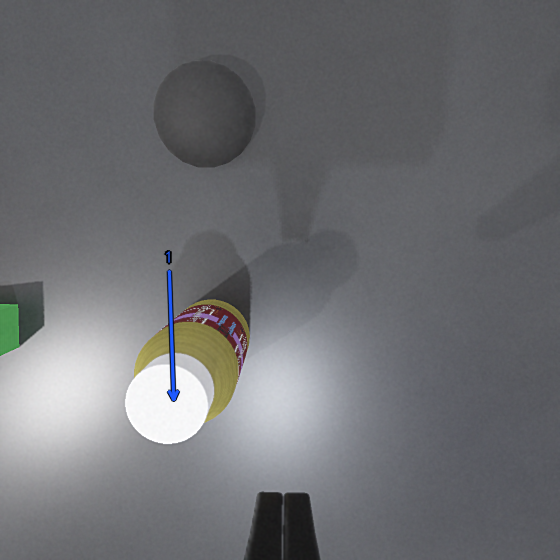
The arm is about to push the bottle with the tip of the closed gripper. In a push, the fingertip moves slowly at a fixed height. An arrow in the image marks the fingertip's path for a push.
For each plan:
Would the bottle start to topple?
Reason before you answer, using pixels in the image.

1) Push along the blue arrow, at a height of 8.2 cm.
Center of mass: (196, 359)
Path: (169, 271) to (173, 399)
The push is 8.2 cm up, and the edge of the base is 2.1 cm past the center of mass.
Tipping takes table friction over about 0.3, and most tables have more.
Answer: Yes.
